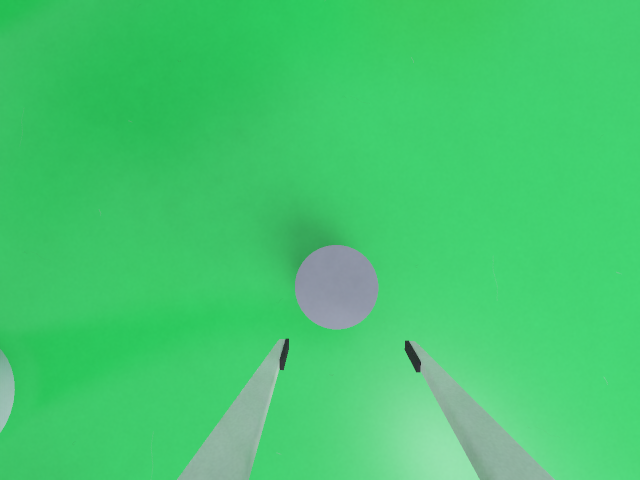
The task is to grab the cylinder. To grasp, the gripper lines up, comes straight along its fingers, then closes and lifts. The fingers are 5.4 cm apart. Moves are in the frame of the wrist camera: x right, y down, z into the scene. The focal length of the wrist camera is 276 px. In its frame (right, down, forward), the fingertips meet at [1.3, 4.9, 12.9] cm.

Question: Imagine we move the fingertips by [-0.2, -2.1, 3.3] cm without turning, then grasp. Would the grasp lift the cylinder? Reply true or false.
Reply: true

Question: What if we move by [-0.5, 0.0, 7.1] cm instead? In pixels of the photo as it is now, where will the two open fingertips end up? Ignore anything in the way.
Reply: [292, 306] and [367, 307]

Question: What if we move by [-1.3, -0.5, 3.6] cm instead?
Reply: [274, 312] and [364, 313]

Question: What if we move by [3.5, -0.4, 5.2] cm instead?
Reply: [350, 307] and [433, 308]

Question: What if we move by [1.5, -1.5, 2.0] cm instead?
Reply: [321, 301] and [421, 302]
